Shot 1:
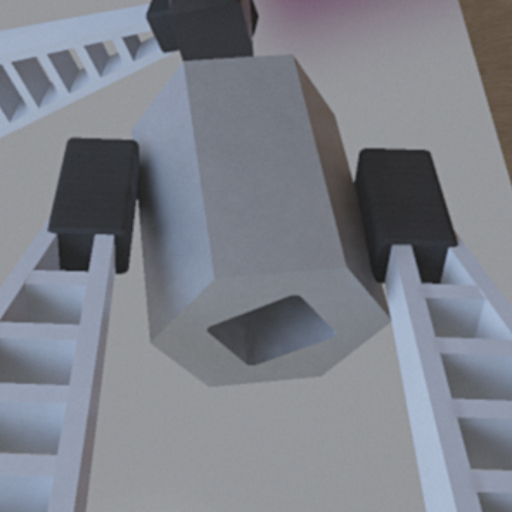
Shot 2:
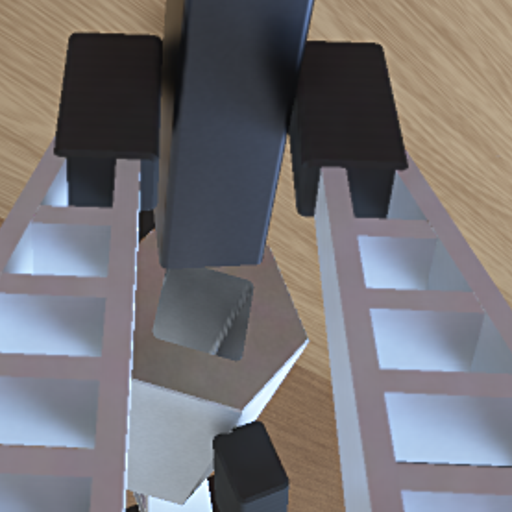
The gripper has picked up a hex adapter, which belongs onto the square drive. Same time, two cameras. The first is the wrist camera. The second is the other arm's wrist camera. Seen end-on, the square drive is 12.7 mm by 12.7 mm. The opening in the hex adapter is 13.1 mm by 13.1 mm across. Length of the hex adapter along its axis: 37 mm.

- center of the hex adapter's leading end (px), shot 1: (233, 121)
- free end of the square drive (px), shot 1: (212, 38)
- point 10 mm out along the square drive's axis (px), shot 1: (213, 72)
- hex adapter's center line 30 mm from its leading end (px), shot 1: (264, 286)
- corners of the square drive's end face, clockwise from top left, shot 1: (168, 15), (240, 0), (255, 59), (186, 73)
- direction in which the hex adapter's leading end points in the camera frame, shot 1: [-0.11, -0.76, 0.64]
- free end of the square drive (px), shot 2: (205, 223)
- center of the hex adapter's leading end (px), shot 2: (204, 308)
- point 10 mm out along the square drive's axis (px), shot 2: (199, 267)
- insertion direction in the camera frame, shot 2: [0.03, -0.69, -0.73]
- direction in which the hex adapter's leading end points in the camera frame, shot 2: [0.19, -0.63, -0.75]
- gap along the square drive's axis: 26.3 mm
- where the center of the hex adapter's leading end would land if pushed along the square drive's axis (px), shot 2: (220, 200)
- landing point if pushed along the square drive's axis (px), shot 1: (228, 23)
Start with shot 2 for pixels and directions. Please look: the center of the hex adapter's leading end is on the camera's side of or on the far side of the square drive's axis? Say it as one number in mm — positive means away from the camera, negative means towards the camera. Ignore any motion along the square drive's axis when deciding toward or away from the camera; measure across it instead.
+3.9
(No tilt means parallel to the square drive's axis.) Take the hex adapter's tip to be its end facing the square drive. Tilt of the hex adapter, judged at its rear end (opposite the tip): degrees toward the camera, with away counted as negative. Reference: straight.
-2°
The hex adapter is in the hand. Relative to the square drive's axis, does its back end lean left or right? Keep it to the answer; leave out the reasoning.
left
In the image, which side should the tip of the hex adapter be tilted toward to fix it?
Left
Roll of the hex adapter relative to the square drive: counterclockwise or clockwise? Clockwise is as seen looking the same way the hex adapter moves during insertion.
counterclockwise
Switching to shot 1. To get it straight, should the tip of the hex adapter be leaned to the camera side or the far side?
Lean it 8° to the far side.
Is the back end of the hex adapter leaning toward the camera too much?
No
